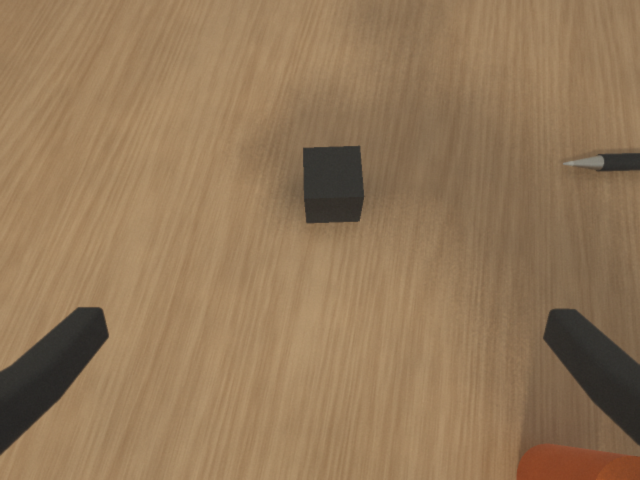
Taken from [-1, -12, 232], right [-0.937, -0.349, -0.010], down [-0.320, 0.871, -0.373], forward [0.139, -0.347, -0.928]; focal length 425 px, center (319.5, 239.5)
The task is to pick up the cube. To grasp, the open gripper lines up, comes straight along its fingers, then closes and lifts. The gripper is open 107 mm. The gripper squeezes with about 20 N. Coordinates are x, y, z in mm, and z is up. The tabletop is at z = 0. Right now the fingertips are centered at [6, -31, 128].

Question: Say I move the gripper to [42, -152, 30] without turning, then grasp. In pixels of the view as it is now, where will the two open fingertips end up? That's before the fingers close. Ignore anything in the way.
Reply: [245, 135] and [434, 135]

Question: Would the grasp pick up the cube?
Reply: No.
